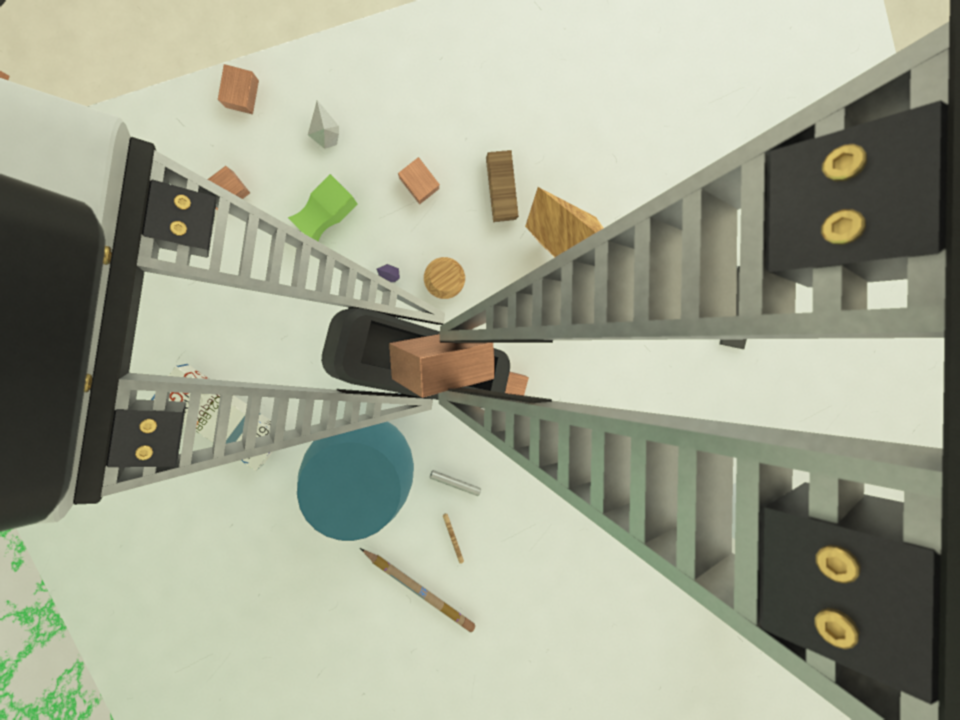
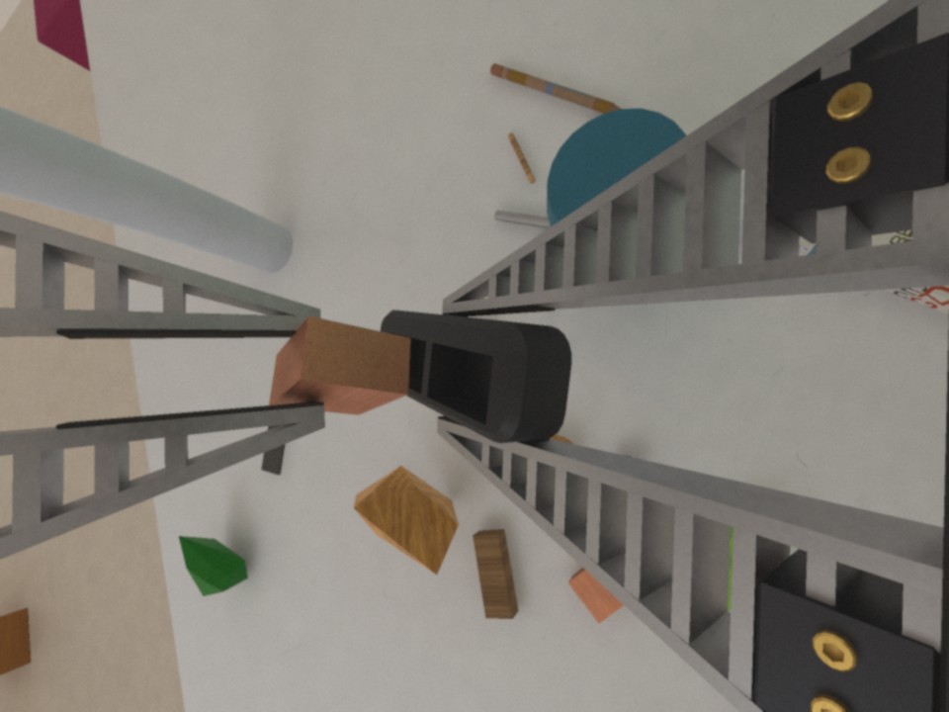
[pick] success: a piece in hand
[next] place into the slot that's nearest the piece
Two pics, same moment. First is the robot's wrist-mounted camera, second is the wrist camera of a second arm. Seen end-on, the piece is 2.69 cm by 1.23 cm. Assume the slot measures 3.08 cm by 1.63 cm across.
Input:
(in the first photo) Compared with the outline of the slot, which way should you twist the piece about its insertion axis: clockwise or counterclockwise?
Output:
Twist it clockwise.
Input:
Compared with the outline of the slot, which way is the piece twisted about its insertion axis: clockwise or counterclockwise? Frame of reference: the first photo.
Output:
It's twisted counterclockwise.
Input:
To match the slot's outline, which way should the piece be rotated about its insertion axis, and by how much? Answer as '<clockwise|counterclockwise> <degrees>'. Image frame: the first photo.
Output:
clockwise 23
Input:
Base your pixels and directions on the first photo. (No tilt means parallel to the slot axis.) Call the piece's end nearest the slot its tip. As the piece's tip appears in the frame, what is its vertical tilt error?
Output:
Tip tilted up
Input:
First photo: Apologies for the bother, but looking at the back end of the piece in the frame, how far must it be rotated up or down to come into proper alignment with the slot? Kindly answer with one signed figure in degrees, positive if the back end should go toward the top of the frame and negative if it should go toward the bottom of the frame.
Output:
+8°
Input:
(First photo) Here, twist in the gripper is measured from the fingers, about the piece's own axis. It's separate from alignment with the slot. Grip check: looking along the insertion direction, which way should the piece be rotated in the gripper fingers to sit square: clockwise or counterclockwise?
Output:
Clockwise
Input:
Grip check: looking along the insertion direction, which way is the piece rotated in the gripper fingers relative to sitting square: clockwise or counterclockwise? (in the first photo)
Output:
Counterclockwise
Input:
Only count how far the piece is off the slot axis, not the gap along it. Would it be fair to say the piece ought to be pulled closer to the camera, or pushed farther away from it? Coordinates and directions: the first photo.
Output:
pushed
